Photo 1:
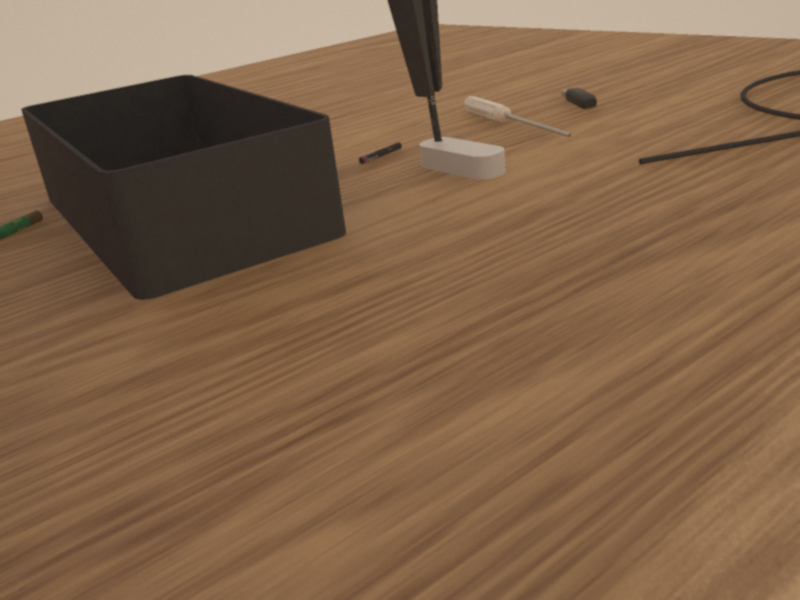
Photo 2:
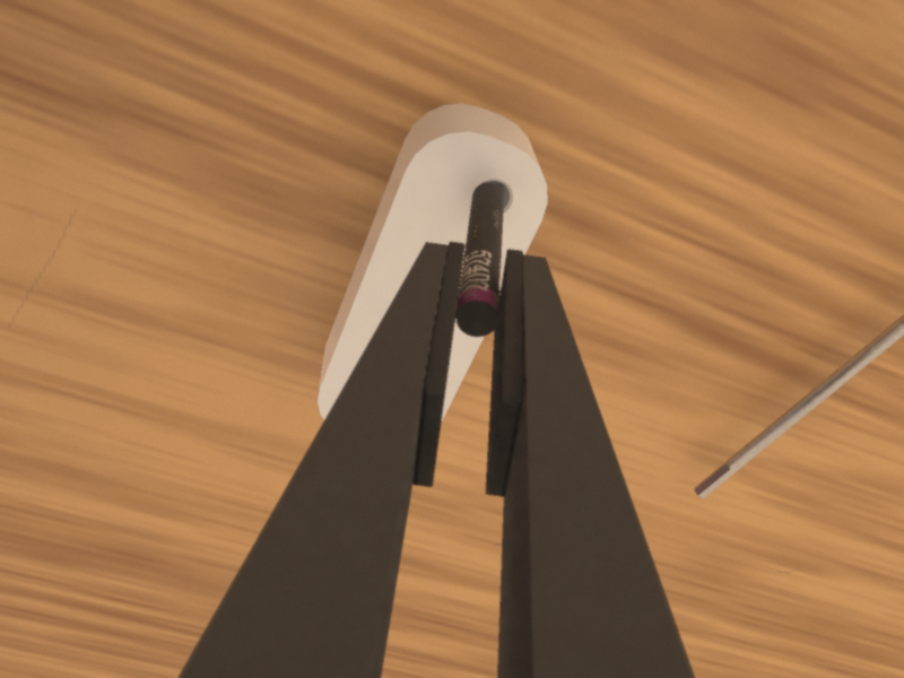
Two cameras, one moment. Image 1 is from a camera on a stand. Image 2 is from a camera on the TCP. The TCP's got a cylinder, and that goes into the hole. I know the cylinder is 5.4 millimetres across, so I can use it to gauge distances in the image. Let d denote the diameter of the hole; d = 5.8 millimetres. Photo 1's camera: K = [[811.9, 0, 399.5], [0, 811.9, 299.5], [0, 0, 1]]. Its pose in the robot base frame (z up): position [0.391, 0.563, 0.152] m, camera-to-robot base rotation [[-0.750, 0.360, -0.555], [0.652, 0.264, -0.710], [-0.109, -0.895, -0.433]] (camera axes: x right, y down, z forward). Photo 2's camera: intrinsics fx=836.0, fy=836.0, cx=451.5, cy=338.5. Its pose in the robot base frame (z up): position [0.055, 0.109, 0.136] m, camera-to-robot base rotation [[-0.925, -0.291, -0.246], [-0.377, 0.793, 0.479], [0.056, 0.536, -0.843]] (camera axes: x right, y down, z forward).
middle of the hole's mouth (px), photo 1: (439,140)
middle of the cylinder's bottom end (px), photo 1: (438,140)
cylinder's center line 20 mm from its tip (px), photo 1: (433,112)
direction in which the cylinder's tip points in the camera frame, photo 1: [0.18, 0.83, 0.52]
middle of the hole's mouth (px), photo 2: (493,198)
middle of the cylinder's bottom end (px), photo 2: (488,197)
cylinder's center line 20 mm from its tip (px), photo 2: (483,248)
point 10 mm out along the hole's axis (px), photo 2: (499,223)
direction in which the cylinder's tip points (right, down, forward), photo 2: [0.07, -0.52, 0.85]
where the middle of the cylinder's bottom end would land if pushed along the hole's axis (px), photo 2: (487,196)
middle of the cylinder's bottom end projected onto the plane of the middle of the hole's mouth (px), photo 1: (438,141)

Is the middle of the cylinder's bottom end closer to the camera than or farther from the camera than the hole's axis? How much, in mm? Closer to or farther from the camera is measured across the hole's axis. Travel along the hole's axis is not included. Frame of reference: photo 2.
0.5 mm closer

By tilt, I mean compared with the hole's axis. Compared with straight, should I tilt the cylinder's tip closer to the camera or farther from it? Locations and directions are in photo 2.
Closer to the camera.

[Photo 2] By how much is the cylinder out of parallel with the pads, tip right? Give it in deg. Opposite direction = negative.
0

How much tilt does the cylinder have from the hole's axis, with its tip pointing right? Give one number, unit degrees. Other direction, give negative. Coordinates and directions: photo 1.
4

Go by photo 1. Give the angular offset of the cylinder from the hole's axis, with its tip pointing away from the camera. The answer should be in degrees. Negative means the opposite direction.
6
